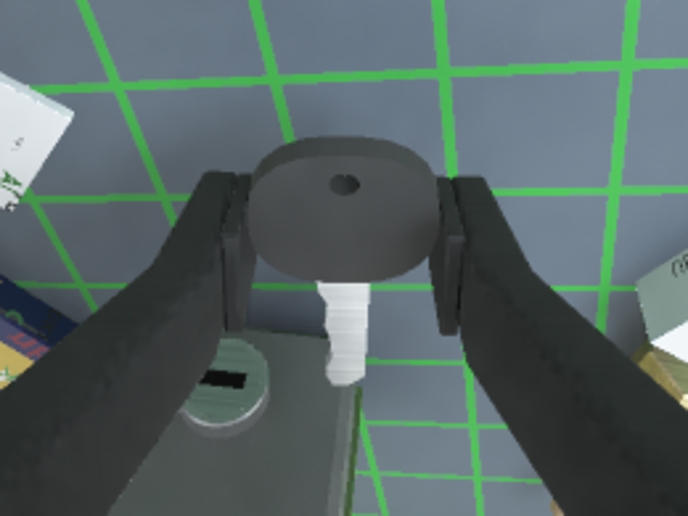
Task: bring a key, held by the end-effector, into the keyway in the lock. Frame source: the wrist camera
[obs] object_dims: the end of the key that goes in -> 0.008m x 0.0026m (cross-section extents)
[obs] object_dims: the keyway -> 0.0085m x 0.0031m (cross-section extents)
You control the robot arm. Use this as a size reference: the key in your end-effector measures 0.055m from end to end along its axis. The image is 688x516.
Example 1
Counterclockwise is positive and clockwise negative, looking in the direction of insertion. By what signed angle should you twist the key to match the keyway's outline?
-5.7°

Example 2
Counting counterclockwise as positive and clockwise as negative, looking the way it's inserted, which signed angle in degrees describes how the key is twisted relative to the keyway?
5.7°

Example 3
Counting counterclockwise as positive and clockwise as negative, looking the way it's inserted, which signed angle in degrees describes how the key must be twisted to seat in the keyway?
-5.7°

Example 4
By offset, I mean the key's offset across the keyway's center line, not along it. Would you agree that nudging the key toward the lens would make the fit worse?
Yes

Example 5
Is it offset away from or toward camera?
Toward

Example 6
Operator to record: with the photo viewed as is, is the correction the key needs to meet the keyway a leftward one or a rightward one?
Leftward

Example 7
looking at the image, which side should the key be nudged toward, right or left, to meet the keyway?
left
